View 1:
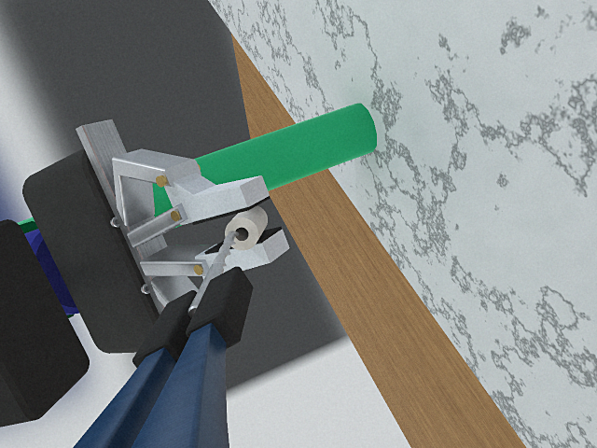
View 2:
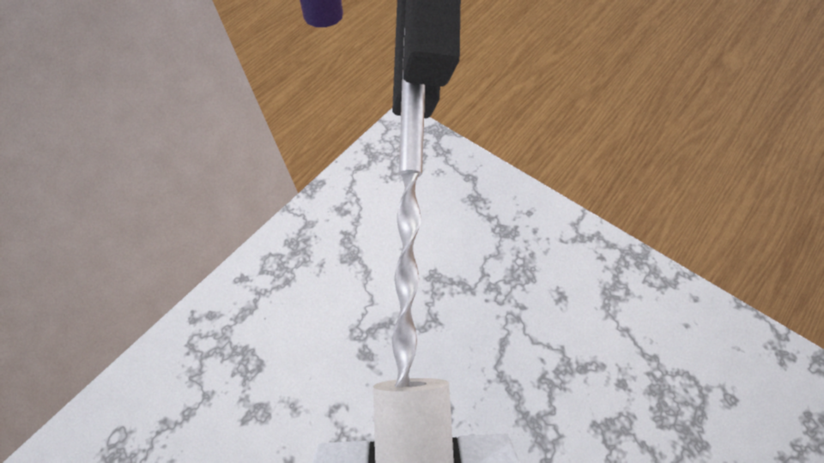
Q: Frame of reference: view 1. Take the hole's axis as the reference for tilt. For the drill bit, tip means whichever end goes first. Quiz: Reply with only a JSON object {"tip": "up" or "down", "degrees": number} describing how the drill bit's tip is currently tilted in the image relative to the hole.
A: {"tip": "up", "degrees": 4}

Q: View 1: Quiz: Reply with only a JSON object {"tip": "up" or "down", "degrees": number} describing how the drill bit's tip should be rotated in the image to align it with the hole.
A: {"tip": "down", "degrees": 4}

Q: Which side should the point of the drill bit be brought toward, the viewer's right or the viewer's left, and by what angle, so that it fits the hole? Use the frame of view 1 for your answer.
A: The viewer's right, 3°

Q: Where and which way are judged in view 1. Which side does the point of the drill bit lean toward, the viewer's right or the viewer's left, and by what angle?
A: The viewer's left, 3°

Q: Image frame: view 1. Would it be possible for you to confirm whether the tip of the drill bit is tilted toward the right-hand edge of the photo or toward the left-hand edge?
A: It is tilted toward the left-hand edge.

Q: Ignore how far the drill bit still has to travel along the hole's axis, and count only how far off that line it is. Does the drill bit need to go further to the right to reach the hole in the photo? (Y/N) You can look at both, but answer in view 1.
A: Y
